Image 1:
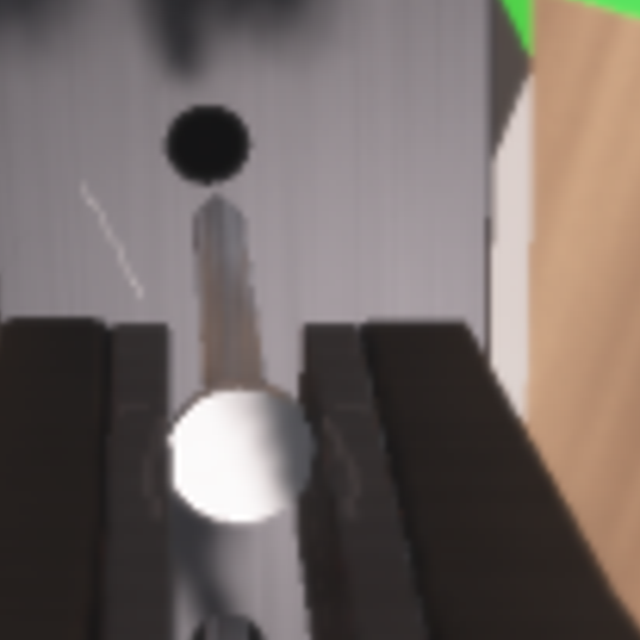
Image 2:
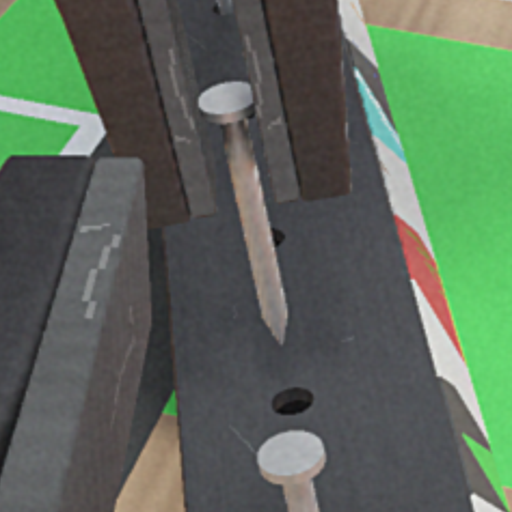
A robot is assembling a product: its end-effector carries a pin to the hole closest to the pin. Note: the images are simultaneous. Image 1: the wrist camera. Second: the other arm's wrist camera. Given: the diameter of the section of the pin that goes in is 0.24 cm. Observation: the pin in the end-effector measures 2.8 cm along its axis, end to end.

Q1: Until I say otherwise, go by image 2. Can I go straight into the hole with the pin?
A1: Yes. It's lined up and straight, so guide it straight in.
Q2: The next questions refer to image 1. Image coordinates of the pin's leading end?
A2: (215, 197)
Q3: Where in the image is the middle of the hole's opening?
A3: (207, 145)
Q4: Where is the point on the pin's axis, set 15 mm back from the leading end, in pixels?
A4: (228, 319)
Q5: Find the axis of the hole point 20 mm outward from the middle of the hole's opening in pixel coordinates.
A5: (220, 293)
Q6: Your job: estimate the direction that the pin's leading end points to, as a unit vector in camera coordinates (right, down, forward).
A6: [0.00, -0.46, 0.89]
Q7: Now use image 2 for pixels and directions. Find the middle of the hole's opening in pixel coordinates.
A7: (292, 401)
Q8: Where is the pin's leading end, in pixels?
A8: (281, 343)
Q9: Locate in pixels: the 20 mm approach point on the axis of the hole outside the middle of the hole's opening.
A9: (255, 237)
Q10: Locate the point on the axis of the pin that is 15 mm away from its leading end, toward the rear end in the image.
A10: (253, 217)
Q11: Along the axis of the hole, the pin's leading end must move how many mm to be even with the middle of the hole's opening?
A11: 7 mm
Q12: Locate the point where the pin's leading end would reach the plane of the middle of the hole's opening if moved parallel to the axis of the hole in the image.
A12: (294, 402)
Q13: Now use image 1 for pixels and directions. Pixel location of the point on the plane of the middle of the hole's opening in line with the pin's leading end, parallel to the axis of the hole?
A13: (211, 148)
